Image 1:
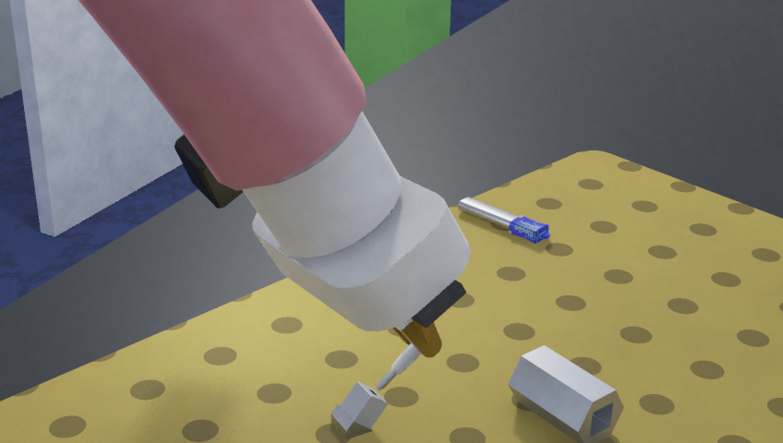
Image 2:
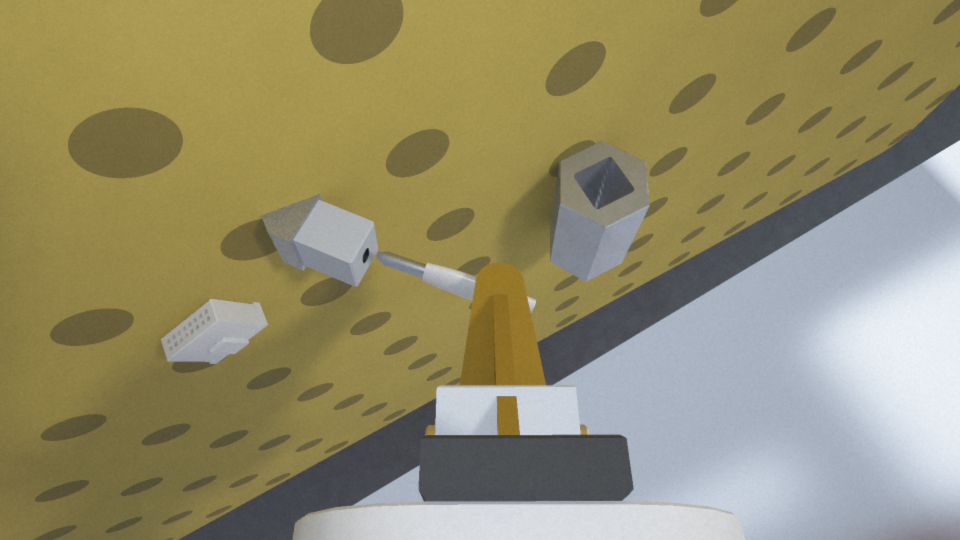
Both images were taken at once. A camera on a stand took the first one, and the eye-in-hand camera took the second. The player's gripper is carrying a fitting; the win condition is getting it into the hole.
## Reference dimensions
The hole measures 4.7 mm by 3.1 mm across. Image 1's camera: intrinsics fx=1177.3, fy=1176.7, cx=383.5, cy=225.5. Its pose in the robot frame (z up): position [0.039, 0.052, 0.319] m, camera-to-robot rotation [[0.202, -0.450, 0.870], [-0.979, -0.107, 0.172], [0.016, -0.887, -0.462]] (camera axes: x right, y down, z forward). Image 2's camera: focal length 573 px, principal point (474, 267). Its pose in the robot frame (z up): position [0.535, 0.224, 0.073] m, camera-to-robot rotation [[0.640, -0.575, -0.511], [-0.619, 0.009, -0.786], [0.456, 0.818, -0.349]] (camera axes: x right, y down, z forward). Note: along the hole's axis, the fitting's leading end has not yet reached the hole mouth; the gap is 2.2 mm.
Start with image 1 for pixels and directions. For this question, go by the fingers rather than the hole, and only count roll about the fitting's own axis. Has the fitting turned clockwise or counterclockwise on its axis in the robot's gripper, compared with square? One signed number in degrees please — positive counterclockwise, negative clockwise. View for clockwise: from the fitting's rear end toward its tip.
1
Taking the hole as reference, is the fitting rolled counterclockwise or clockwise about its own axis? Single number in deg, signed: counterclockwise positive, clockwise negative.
-4
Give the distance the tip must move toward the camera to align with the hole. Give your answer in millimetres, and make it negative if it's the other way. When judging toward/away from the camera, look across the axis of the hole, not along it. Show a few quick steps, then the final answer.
Image 1: tip at (377, 389), hole at (373, 392)
Image 2: tip at (377, 255), hole at (365, 255)
Let g be the gap along the axis, d the offset away from image 1's camera, and s the offset to the right in image 1
s ≈ 0.8 mm
In image 1 it looks 2.4 mm out along the axis: 0.98 g + 0.18 d = 2.4
In image 2 it looks -1.1 mm across the axis (down is positive): -0.91 d - 0.41 s = -1.1
Solving: g = 2.3 mm, d = 0.8 mm
Answer: 0.8
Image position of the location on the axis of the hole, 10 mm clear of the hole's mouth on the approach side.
(386, 374)
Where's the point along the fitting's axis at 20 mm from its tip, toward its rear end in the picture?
(408, 356)
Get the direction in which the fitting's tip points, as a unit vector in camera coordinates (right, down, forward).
[-0.68, 0.73, 0.07]
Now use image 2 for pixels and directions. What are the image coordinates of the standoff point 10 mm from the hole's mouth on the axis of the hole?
(406, 272)
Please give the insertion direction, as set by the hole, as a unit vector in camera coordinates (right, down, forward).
[-0.92, -0.37, 0.10]
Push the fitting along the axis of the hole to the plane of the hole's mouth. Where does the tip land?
(368, 251)
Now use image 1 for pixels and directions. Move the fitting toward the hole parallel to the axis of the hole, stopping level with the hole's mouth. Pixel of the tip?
(374, 393)
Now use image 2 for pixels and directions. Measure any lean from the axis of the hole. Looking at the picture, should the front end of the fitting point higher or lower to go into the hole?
higher
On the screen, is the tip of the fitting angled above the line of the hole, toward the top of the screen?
No
